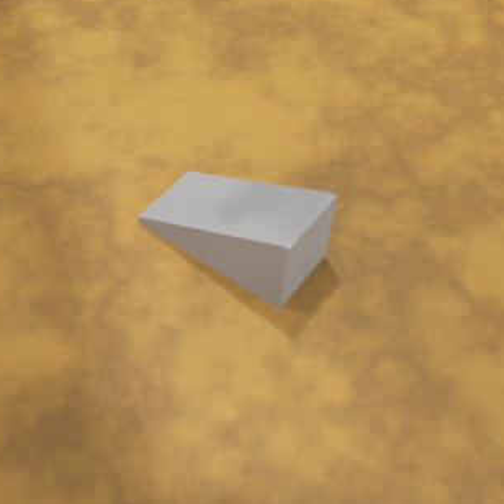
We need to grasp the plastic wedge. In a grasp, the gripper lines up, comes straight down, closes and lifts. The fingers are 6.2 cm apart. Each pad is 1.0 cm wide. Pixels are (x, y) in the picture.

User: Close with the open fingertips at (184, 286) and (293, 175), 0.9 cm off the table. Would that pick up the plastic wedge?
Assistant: Yes
